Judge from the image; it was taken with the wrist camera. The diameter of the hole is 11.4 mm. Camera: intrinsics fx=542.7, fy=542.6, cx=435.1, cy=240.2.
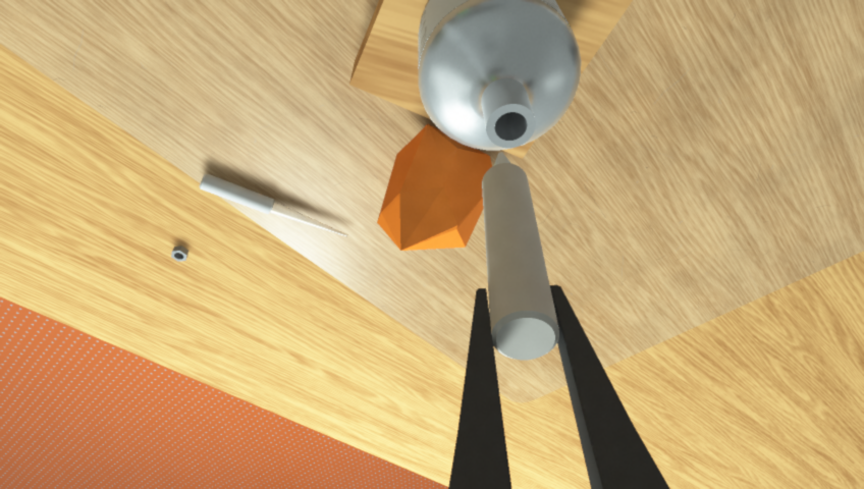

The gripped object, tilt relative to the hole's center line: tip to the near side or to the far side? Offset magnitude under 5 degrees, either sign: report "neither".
Far side
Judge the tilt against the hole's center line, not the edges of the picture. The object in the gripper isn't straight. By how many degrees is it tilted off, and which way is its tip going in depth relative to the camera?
7.9°, tip away from the camera
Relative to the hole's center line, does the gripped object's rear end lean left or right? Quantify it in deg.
Left, 1.5 degrees
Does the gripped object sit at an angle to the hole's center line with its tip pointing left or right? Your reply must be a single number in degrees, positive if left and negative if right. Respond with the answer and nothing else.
-1.5
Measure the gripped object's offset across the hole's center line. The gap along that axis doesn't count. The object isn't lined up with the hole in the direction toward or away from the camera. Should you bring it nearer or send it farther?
Nearer
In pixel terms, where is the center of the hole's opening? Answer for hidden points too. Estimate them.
[510, 126]
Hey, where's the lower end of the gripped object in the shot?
[501, 154]
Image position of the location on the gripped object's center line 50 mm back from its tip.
[512, 238]
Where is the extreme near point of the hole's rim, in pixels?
[507, 112]
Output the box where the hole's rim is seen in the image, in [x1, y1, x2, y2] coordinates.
[494, 112, 527, 140]
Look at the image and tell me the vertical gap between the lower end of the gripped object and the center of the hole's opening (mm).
14 mm
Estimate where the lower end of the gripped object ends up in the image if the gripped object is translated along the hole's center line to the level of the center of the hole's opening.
[496, 132]
